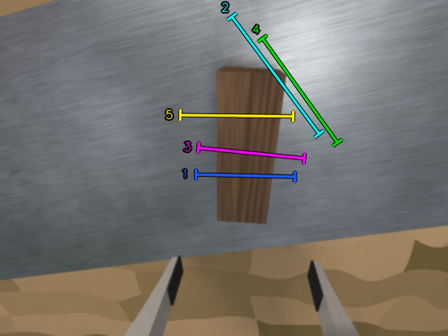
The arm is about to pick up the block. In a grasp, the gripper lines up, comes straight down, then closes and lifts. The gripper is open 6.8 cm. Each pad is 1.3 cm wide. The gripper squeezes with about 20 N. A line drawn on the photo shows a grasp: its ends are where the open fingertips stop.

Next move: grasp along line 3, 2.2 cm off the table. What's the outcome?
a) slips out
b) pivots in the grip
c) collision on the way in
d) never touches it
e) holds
e
